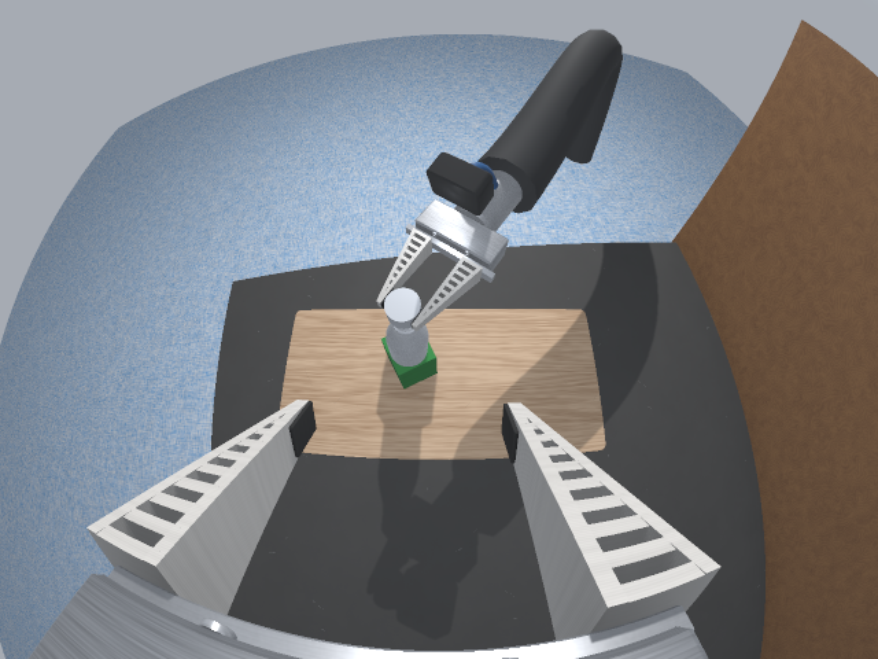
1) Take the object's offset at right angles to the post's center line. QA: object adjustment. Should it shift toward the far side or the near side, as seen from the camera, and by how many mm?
Far side, 5 mm

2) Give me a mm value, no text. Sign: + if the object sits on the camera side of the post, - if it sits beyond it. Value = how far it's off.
5
